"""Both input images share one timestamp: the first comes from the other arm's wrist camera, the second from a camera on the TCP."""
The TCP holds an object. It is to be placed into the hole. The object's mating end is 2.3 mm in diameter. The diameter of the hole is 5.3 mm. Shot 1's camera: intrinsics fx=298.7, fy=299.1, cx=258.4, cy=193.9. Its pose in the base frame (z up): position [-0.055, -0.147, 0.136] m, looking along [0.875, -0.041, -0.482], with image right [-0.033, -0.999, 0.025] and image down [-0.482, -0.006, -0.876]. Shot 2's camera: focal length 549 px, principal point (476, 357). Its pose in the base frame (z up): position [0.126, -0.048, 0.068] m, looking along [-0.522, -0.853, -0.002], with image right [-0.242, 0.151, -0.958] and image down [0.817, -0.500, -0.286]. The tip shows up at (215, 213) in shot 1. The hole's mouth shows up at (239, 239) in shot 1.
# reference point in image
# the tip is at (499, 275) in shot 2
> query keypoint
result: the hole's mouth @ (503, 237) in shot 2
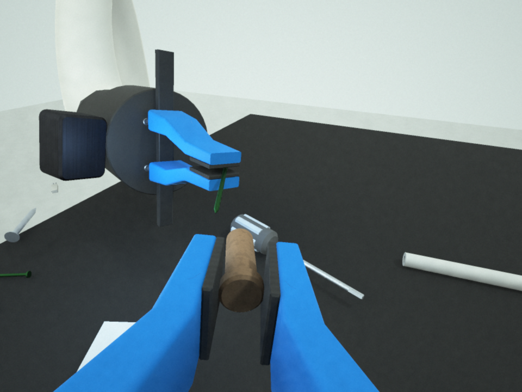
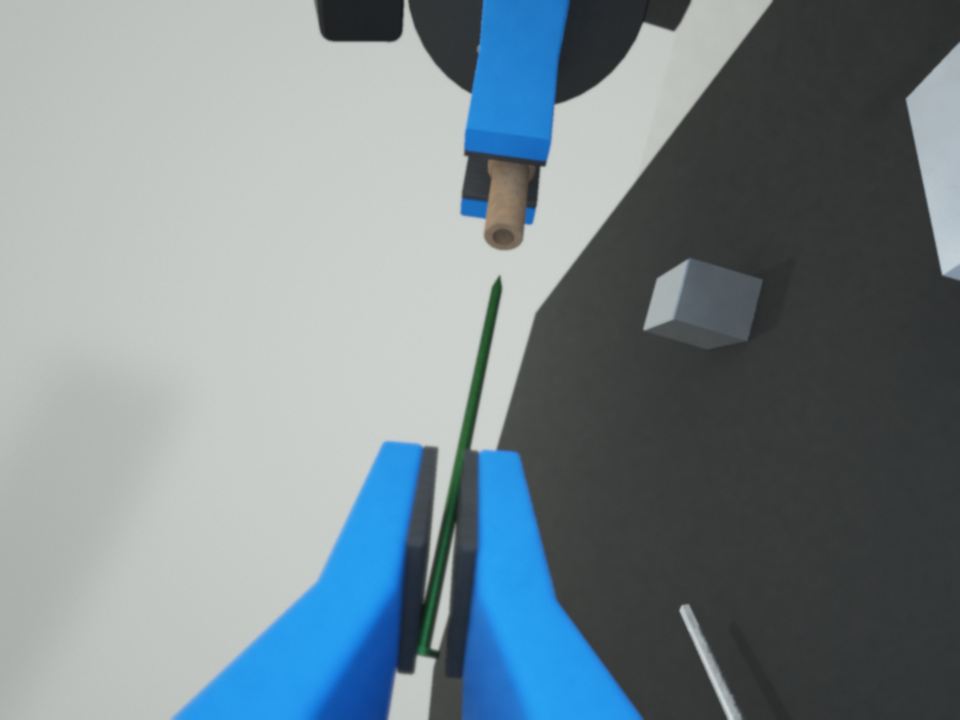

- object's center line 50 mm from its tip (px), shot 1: (224, 171)
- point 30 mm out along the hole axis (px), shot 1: (238, 206)
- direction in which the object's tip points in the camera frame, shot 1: [0.02, 0.42, -0.91]
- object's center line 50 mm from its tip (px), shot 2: (449, 518)
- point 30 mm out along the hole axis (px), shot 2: (491, 338)
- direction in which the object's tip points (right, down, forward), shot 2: [0.18, -0.84, 0.51]
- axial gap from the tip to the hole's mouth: 21 mm
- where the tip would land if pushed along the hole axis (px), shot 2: (508, 205)
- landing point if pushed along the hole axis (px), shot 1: (212, 238)
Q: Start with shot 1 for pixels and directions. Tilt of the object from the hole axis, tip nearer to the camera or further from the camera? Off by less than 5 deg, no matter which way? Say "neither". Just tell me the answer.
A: neither
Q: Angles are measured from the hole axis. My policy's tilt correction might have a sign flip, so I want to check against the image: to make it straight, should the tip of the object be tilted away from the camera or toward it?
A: The tip should be tilted toward the camera.
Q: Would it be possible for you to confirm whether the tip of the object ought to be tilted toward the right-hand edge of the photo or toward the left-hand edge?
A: It ought to be tilted toward the right-hand edge.
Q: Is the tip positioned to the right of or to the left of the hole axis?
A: left
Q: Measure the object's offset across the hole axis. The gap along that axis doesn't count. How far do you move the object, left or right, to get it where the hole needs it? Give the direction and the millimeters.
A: 10 mm right
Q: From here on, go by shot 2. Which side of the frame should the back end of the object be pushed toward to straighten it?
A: Right
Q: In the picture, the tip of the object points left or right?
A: right
